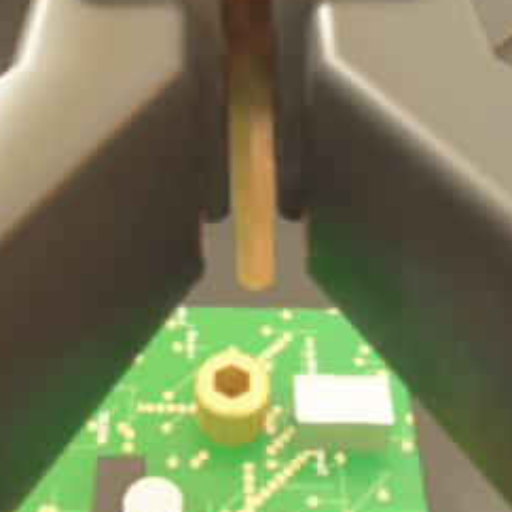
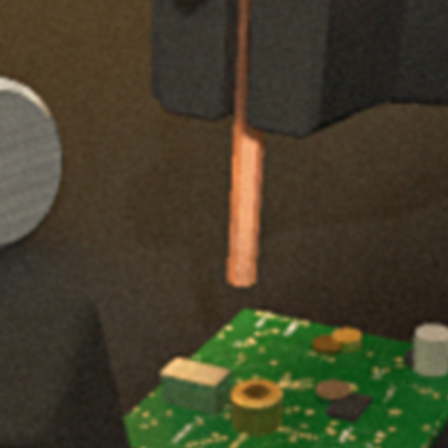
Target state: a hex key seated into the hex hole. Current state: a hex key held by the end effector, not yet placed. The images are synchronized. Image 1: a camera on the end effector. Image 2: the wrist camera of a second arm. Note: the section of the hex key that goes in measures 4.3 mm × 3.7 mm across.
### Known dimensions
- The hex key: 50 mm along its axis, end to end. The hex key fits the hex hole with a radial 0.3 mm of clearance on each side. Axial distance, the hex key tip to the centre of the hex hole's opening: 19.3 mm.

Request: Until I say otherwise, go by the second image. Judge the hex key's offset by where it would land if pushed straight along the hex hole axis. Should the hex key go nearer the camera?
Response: Yes
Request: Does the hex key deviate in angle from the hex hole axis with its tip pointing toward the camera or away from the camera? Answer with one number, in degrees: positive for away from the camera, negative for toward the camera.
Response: -4
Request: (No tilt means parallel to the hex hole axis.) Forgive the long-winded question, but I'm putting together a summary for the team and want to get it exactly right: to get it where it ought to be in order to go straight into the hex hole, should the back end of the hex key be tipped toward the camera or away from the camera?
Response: Toward
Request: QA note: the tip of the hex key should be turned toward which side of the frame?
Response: Right
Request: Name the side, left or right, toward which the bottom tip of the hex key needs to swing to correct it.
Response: right
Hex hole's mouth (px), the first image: (231, 381)
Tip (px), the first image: (255, 275)
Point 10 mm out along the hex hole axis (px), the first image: (233, 326)
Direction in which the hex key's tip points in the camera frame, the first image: [0.06, 0.74, 0.66]
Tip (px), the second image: (241, 282)
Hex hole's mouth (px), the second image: (256, 391)
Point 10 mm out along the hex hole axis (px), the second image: (254, 338)
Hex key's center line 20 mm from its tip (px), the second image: (248, 154)
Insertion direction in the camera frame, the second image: [-0.01, 0.81, 0.58]
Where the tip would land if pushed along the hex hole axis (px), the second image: (245, 387)
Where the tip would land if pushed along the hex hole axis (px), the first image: (251, 385)
